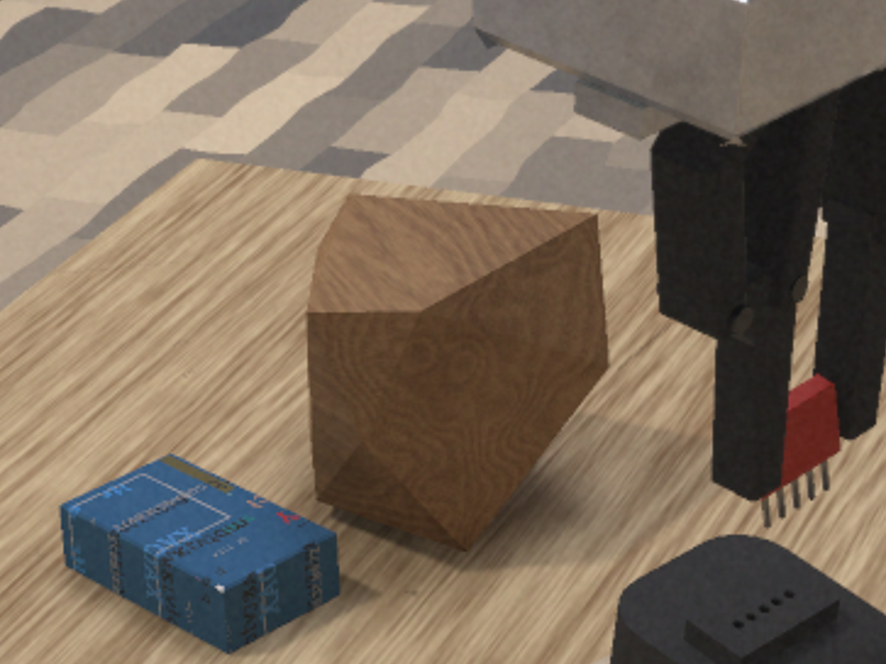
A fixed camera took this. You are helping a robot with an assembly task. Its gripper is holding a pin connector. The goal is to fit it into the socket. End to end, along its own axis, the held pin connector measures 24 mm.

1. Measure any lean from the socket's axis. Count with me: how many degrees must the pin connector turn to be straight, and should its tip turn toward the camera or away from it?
7 degrees, toward the camera.
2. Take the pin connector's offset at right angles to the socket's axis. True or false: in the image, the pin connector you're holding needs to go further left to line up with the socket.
True
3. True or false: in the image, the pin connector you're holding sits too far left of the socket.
False
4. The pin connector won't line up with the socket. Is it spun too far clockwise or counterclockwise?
It's spun 8° too far clockwise.
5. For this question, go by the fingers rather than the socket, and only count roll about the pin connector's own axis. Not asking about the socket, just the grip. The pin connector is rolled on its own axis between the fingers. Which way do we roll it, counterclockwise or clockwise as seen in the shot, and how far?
Counterclockwise, 12°
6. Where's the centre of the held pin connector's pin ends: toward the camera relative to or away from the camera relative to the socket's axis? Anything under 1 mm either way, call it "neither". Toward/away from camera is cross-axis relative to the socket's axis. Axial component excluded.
Away
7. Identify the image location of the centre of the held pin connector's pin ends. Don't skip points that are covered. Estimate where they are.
(797, 506)
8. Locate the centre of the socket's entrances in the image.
(764, 608)
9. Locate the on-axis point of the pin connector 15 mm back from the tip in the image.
(790, 442)
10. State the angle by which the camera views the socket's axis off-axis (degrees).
52
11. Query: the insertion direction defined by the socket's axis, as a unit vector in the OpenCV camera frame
[-0.10, 0.88, 0.46]
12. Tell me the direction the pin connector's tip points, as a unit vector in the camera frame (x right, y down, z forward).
[0.13, 0.84, 0.52]
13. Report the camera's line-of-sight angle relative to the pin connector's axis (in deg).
49
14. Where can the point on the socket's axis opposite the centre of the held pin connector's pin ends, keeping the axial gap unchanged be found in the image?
(780, 512)
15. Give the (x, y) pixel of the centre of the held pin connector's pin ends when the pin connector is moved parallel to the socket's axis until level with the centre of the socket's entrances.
(780, 602)
